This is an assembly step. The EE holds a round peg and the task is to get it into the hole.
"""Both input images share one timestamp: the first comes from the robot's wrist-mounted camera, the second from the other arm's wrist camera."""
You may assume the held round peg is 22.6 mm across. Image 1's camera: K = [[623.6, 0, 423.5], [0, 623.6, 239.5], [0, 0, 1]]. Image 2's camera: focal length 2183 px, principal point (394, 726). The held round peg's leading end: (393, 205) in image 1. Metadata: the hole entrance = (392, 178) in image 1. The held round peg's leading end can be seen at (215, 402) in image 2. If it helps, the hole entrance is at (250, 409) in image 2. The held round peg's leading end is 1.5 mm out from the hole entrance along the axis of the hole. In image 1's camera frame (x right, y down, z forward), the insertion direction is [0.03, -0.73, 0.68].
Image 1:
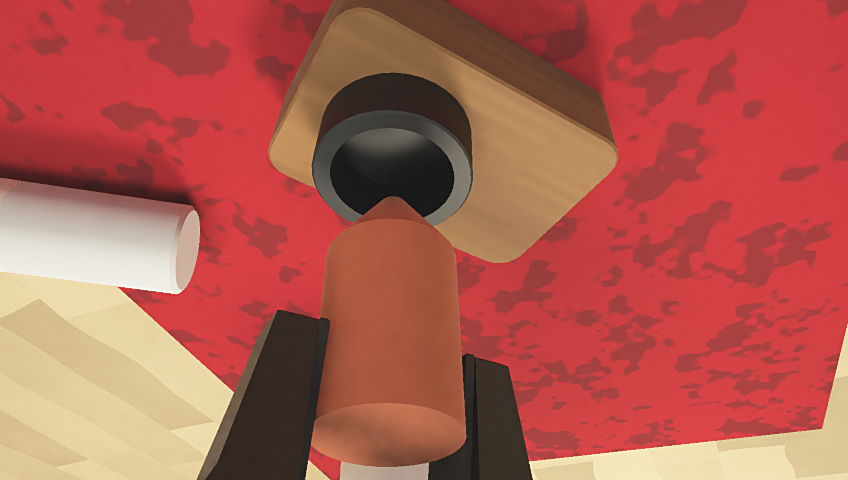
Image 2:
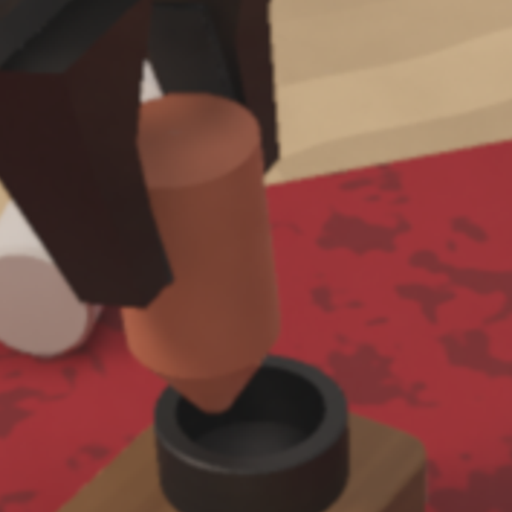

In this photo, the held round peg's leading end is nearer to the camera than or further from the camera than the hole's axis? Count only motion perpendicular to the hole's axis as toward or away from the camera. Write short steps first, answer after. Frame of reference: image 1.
Image 1: leading end at (393, 205), hole at (392, 178)
Image 2: leading end at (215, 402), hole at (250, 409)
Let g be the gap along the axis, d the offset away from image 1's camera, and s the offset to the right in image 1
s ≈ 0.6 mm
In image 1 it looks 4.9 mm out along the axis: 0.66 g + 0.75 d = 4.9
In image 2 it looks -5.3 mm across the axis (right is positive): -0.98 d - 0.19 s = -5.3
Solving: g = 1.4 mm, d = 5.3 mm
=> further
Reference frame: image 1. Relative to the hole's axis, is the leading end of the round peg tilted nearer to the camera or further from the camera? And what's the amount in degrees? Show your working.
If it were straight, the round peg would be seen about 44° from end-on
It's seen about 47° from end-on
Its rear end leans 47 - 44 = 3° further from the camera, so its leading end points nearer to the camera
=> nearer, 3°
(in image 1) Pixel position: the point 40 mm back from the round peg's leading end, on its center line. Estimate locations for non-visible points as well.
(387, 402)
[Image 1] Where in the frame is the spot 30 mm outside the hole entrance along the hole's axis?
(379, 310)
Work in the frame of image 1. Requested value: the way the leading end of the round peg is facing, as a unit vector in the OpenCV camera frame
[-0.01, -0.77, 0.64]
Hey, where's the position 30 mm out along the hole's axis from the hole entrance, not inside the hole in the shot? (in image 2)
(240, 238)
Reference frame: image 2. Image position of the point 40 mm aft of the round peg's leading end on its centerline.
(181, 173)
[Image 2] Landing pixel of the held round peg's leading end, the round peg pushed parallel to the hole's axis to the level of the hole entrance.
(215, 410)
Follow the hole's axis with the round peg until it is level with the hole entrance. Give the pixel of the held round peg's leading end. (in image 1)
(393, 199)
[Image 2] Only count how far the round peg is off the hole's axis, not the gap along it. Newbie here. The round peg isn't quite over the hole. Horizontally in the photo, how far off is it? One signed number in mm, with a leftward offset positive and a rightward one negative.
+5.3 mm
